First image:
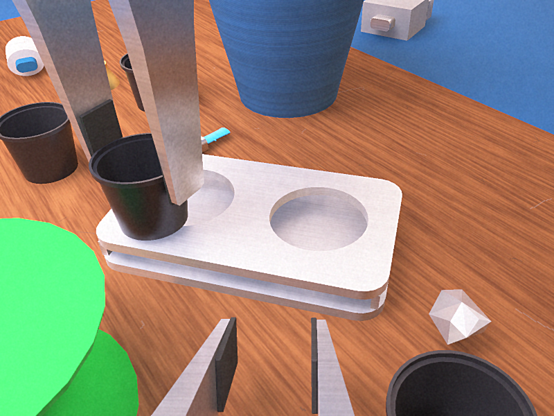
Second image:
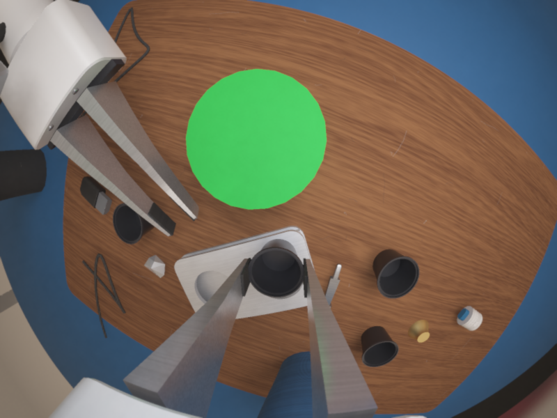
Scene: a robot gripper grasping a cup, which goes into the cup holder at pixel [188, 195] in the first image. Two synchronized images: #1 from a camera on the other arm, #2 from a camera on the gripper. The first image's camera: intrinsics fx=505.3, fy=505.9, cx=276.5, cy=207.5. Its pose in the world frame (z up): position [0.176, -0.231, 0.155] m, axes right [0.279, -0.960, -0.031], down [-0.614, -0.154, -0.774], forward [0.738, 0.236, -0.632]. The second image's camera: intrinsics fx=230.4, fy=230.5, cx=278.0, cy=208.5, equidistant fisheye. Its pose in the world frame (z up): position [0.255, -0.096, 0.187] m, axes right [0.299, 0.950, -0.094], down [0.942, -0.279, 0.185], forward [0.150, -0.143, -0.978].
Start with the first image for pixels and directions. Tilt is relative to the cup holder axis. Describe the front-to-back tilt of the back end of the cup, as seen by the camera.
Leaning away from the camera

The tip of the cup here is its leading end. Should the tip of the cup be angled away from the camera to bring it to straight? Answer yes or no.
yes

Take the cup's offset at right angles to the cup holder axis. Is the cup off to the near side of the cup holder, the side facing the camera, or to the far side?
near

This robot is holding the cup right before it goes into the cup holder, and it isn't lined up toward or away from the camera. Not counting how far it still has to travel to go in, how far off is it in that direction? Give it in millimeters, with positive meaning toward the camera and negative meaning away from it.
+13 mm

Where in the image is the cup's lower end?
[154, 218]

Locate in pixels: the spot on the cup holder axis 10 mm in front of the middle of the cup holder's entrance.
[185, 177]

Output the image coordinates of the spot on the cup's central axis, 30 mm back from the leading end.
[139, 157]

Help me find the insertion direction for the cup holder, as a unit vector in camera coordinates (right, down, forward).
[0.03, 0.77, 0.63]

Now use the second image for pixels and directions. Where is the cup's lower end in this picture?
[278, 255]

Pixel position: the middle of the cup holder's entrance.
[278, 278]

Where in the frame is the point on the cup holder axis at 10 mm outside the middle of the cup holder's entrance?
[277, 284]

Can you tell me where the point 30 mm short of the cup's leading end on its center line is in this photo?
[275, 273]

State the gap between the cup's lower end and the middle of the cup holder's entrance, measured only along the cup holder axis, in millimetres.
2 mm

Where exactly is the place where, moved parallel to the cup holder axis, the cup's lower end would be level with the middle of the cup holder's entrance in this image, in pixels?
[278, 255]

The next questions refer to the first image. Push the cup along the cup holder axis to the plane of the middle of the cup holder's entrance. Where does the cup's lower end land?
[154, 221]
